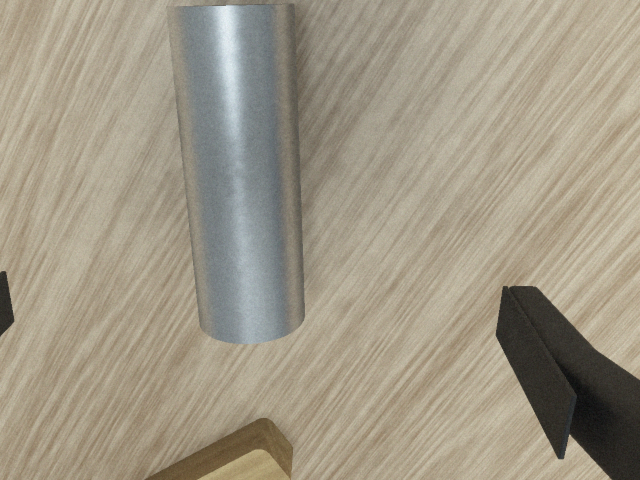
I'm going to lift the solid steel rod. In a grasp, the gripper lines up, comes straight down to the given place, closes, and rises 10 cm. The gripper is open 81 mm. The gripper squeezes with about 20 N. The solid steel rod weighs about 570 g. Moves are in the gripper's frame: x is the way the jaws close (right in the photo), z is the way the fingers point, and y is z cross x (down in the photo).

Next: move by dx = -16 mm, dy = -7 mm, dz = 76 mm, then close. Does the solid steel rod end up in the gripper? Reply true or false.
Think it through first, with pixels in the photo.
Open fingertips: (77, 148) and (370, 157)
Their height above the table: 16 mm
Way in: clear.
The fingers overlap it by 16 mm from their tips.
Width at the pads: 32 mm
Once gripped, the pads press on it head-on.
Weight: about 570 g
Center of mass: (242, 175), 6 mm horizontally from the middle of where it's gripped
The pads can hold that.
Answer: true
